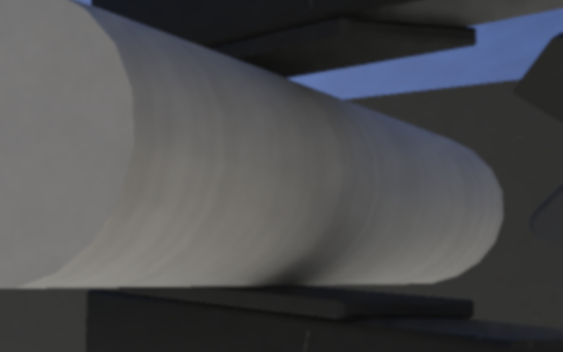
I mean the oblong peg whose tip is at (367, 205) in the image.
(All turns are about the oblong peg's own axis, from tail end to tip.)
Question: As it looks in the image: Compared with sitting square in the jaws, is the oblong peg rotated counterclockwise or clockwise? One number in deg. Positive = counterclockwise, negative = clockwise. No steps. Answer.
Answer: -5
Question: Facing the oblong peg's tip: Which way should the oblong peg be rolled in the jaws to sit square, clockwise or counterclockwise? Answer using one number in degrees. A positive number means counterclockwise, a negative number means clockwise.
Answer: -5
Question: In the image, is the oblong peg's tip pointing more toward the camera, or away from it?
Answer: Away
